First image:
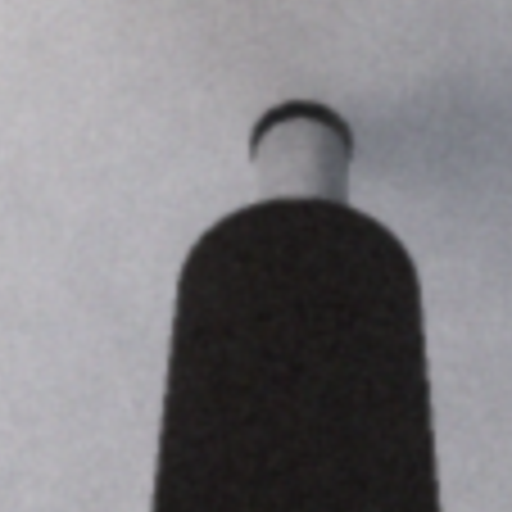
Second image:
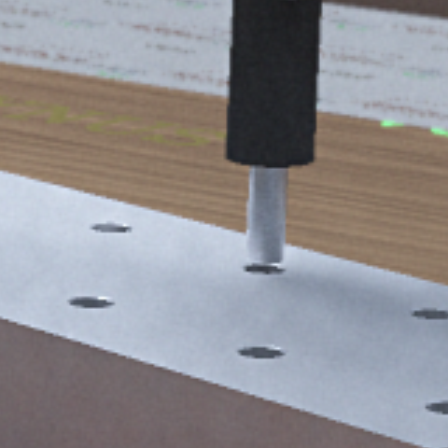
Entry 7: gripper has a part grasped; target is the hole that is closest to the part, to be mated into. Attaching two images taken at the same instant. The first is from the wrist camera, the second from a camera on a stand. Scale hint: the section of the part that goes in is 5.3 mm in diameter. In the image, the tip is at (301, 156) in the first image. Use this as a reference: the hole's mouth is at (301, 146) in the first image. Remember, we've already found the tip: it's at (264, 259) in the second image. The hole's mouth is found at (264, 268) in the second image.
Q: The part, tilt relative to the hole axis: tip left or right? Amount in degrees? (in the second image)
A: 0.0°
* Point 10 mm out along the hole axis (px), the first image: (299, 241)
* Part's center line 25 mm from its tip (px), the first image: (297, 442)
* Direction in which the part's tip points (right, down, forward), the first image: [-0.04, -0.48, 0.87]
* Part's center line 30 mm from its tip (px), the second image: (275, 43)
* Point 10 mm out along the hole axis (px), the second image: (267, 196)
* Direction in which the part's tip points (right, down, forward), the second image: [-0.05, 1.00, 0.03]
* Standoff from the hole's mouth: 1.2 mm
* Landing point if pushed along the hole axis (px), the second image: (264, 268)
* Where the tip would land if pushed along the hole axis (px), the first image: (301, 146)
